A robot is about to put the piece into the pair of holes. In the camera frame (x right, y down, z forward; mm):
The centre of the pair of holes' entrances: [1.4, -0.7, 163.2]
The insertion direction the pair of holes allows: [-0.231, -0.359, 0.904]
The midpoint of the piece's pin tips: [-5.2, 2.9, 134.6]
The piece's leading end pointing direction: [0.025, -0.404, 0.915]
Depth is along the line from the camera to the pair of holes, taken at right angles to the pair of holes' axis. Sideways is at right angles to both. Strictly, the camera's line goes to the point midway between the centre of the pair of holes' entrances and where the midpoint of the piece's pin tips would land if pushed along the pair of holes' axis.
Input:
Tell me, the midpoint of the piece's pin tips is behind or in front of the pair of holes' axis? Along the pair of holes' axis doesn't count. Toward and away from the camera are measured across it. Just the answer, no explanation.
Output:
In front

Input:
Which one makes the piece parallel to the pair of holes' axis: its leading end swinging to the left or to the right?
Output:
Left

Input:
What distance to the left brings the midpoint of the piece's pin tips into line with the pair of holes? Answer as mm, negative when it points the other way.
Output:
-7.9
